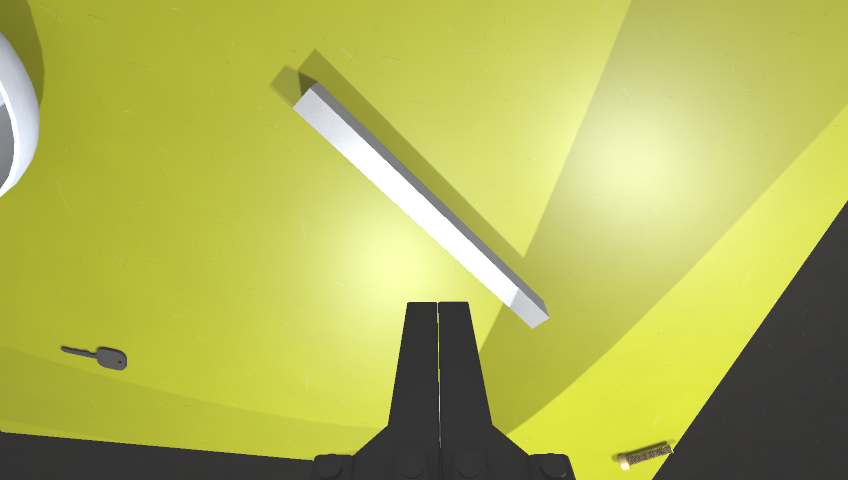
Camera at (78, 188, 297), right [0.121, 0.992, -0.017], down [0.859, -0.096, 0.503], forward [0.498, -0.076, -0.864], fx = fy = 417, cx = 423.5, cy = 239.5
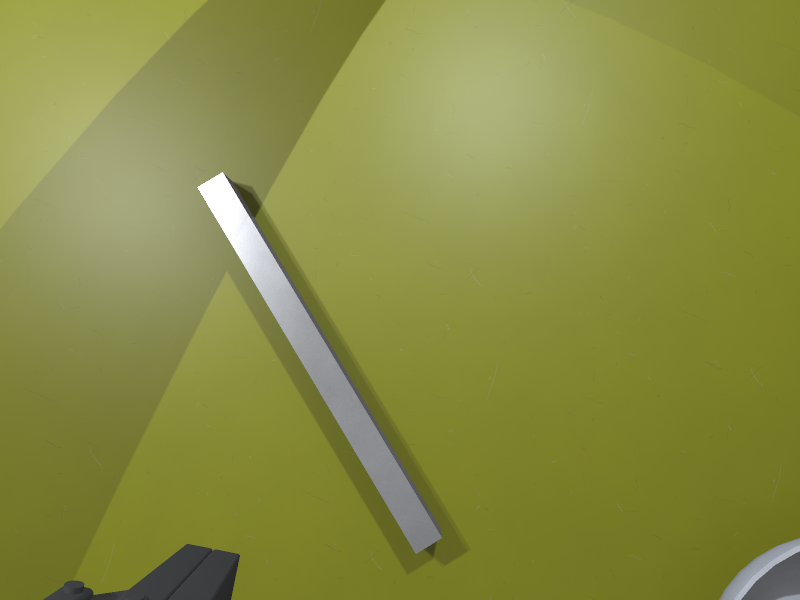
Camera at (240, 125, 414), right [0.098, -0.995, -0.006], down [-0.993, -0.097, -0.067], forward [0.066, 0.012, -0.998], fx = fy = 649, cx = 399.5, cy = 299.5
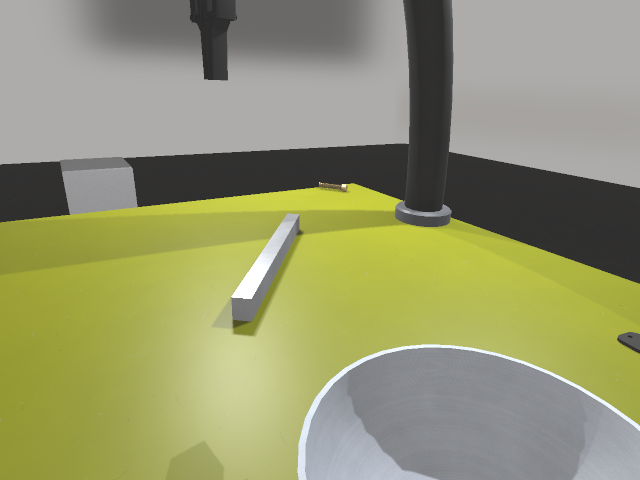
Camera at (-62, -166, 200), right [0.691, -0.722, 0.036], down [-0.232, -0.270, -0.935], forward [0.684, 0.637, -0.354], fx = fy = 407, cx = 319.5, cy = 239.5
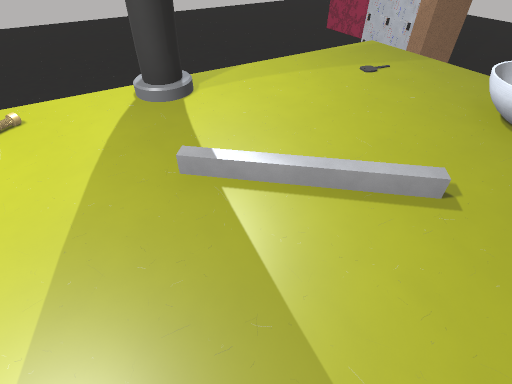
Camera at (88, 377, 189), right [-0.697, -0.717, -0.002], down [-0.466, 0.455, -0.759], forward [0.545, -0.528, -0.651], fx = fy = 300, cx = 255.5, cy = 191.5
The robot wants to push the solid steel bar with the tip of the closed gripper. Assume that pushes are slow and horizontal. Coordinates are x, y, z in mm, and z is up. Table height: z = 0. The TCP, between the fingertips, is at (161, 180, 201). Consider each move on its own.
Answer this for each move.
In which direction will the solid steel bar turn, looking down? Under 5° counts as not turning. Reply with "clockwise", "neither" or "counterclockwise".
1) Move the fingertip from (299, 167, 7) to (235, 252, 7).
counterclockwise
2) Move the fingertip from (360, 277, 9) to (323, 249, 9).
neither
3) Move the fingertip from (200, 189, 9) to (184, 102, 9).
counterclockwise
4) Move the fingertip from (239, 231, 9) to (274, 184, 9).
clockwise
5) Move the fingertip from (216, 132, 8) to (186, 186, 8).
clockwise
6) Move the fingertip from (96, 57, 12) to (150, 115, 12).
neither
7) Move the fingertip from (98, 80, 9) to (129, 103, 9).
neither
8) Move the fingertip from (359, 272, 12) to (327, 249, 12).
neither
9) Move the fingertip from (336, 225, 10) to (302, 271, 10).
counterclockwise
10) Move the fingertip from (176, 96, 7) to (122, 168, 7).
clockwise
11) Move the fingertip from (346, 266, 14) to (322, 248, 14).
neither
